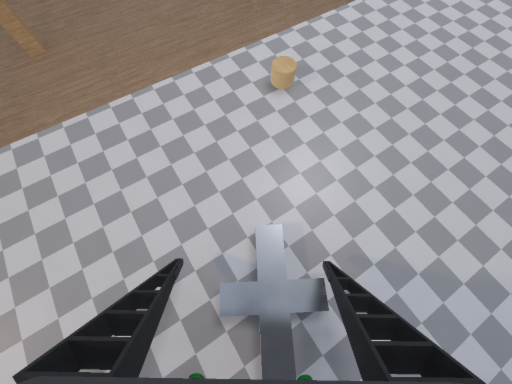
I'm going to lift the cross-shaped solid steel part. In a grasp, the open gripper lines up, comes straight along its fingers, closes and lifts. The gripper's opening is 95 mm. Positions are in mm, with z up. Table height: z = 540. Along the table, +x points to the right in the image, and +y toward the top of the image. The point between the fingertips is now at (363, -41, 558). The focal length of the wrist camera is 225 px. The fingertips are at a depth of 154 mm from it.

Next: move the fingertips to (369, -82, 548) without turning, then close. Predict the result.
It's held firmly, and lifts cleanly.
